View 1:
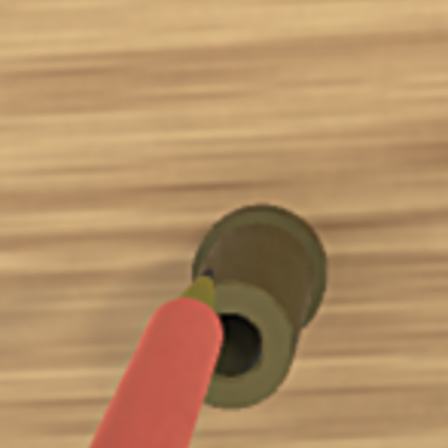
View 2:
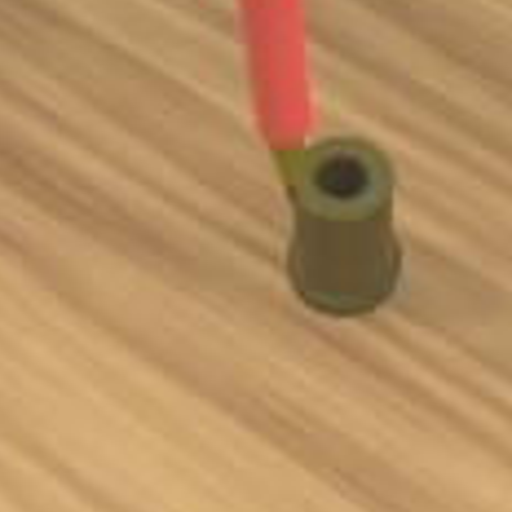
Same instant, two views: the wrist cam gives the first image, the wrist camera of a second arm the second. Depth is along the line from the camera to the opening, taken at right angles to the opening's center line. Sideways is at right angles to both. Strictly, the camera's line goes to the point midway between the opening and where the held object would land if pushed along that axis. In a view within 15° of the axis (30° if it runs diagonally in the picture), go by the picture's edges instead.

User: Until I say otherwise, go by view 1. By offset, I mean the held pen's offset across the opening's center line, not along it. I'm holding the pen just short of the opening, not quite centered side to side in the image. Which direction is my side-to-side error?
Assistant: Leftward.
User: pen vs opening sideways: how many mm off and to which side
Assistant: 7 mm, left
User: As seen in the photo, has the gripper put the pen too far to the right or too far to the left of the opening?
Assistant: It has put it too far to the left.
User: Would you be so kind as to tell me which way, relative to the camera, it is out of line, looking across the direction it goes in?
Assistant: Toward the camera
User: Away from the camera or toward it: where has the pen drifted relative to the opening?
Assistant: Toward it
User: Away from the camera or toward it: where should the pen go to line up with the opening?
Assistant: Away from it
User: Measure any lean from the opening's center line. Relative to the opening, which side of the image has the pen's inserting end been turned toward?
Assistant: Left
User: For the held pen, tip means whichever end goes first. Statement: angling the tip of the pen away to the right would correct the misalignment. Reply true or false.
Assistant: true
